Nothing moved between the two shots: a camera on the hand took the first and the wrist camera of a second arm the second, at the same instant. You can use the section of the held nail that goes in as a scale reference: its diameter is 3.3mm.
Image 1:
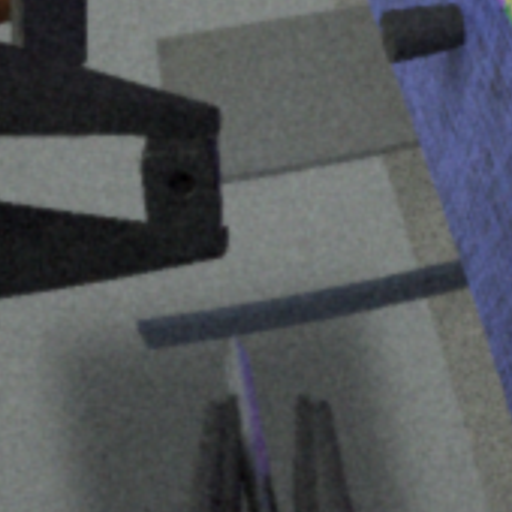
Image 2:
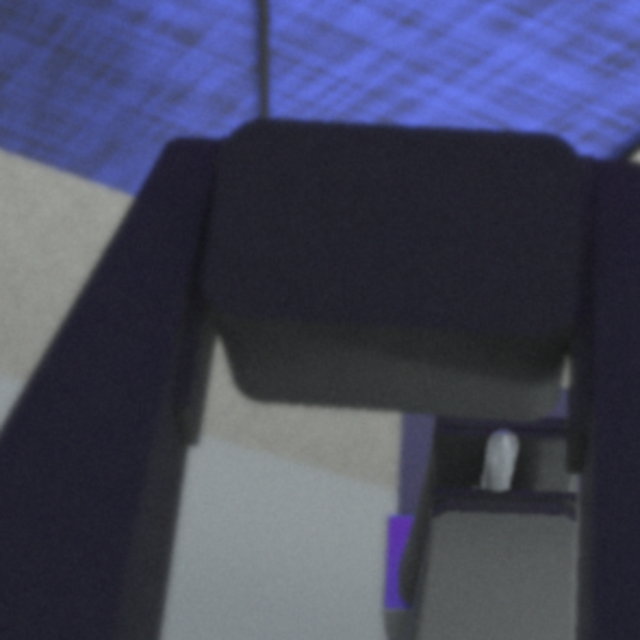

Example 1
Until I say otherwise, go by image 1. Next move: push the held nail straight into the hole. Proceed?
No. Swing the held nail's tail end 6° left, pivoting on its tip. Shift the held nail 10.4 mm left and 5.4 mm away from the camera. Then guide it straight in.
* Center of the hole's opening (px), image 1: (182, 184)
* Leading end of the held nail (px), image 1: (233, 336)
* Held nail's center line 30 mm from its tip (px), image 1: (260, 501)
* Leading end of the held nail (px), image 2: (505, 433)
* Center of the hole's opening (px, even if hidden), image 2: (468, 318)
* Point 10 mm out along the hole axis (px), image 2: (467, 369)
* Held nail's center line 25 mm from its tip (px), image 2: (495, 484)
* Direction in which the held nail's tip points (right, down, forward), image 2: [-0.05, -0.33, -0.94]
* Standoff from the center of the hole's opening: 53.1 mm
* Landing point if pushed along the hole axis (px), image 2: (528, 195)
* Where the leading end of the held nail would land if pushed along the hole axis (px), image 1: (234, 164)

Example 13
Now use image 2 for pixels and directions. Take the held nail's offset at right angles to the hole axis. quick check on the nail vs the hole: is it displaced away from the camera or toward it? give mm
away from the camera, 11.0 mm

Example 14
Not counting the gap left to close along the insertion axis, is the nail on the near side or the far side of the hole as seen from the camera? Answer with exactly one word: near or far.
far
